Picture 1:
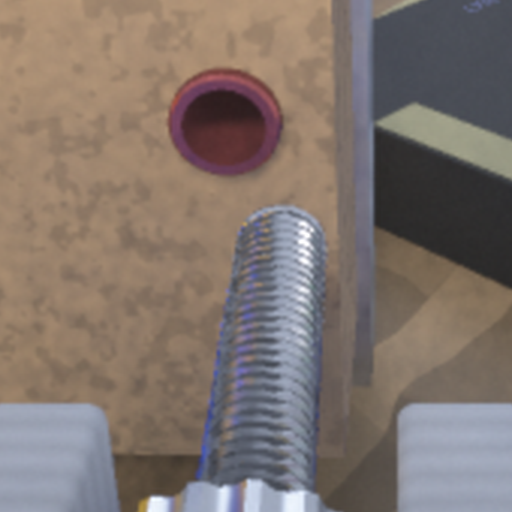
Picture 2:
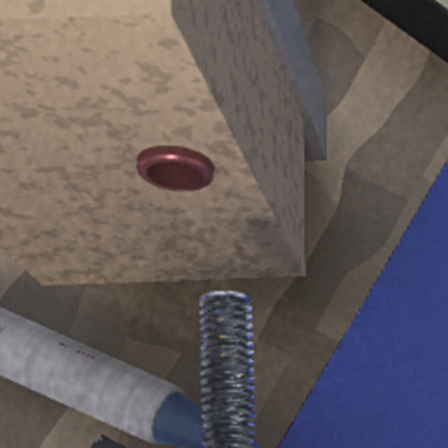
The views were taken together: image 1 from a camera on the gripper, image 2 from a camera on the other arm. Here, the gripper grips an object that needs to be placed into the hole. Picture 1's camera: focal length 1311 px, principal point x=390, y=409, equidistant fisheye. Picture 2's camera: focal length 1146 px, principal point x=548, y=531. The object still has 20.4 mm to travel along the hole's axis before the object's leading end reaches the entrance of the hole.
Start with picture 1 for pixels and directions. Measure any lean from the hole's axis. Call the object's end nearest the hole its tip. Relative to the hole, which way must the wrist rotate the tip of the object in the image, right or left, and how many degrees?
Right, 2 degrees

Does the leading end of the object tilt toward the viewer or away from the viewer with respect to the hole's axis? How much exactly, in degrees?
Away, 2°
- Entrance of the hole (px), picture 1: x=223, y=128
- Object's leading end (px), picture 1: x=281, y=242
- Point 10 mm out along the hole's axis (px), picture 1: x=209, y=176
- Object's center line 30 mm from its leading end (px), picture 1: x=257, y=469
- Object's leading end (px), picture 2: x=225, y=299
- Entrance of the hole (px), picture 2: x=175, y=175
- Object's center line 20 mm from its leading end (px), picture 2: x=228, y=425
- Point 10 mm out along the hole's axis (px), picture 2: x=174, y=235
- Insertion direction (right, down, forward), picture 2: [-0.04, -0.98, 0.18]
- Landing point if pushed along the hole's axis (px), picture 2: x=226, y=176
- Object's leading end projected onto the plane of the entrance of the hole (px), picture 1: x=301, y=135
